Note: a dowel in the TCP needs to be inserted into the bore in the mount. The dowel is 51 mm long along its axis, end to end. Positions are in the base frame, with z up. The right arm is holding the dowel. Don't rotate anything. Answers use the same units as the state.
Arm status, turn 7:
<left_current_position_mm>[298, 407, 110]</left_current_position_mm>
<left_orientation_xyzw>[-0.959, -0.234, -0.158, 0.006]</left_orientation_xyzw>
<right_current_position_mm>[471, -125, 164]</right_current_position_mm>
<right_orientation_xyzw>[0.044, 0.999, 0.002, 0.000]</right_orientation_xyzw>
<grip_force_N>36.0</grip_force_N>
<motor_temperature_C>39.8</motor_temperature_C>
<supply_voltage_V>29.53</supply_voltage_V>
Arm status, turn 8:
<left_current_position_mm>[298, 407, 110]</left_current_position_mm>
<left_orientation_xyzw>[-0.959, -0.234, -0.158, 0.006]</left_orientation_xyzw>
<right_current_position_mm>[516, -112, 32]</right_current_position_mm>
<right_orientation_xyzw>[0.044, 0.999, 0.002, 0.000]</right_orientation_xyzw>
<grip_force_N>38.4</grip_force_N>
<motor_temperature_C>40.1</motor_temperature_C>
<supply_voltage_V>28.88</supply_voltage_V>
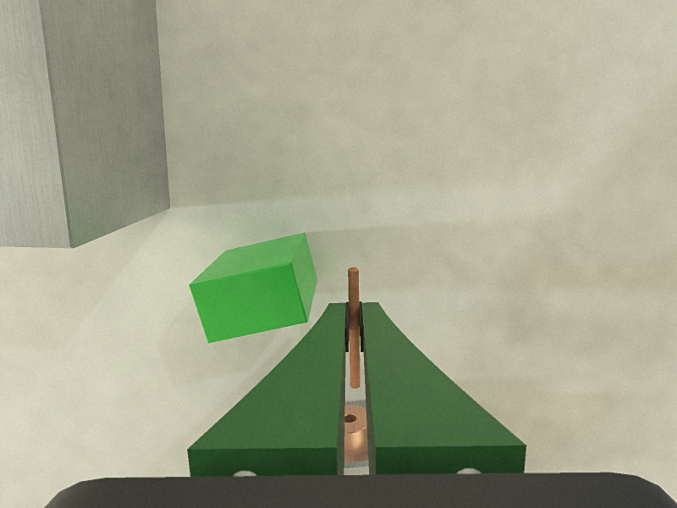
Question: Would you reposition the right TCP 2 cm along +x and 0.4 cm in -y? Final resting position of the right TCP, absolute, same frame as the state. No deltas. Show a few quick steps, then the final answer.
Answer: Now at [516, -112, 32]
Move by [20, -4, 0]
x: 516 + 20 = 536
y: -112 - 4 = -116
z: 32 + 0 = 32
Answer: [536, -116, 32]
